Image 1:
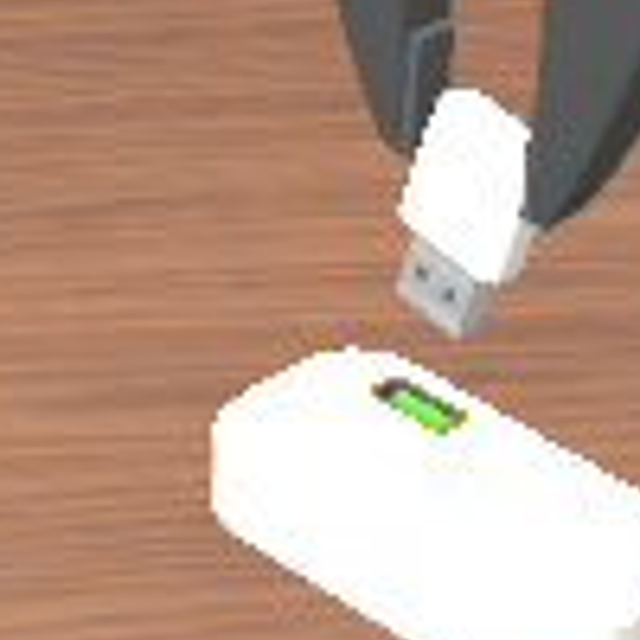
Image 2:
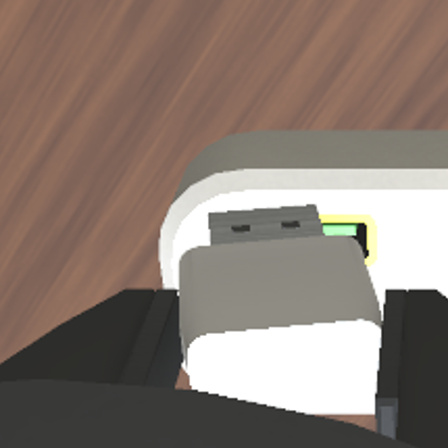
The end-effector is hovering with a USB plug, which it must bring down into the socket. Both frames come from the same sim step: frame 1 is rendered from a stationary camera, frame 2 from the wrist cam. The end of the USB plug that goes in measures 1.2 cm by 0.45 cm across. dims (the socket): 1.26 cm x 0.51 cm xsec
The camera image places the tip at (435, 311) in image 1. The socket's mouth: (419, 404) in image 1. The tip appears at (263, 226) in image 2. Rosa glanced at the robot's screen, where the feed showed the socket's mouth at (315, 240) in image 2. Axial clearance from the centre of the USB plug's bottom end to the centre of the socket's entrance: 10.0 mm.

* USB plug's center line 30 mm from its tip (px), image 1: (493, 139)
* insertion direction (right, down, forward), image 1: [-0.01, 0.84, 0.55]
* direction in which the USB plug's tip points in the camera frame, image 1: [-0.20, 0.77, 0.61]
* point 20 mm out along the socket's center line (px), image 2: (299, 327)
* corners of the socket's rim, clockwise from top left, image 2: (261, 221), (367, 221), (368, 259), (265, 259)
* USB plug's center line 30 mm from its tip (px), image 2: (285, 350)
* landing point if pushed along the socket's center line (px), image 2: (274, 187)
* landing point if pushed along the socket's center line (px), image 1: (429, 372)
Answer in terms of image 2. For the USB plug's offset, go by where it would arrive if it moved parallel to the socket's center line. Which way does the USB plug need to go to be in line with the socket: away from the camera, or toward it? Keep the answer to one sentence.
It needs to go away from the camera.
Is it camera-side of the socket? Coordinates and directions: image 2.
Yes.
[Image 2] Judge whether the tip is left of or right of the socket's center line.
left
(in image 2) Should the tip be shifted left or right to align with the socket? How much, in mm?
right, 6 mm
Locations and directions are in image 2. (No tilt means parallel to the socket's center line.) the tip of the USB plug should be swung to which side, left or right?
right
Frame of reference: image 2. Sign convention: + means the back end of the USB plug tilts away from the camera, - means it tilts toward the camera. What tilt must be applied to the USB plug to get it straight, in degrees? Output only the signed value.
+7
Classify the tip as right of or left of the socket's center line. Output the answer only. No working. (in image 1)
right
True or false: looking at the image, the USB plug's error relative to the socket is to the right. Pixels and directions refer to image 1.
True
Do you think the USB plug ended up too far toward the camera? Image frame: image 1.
No
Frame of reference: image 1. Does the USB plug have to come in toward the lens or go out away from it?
in
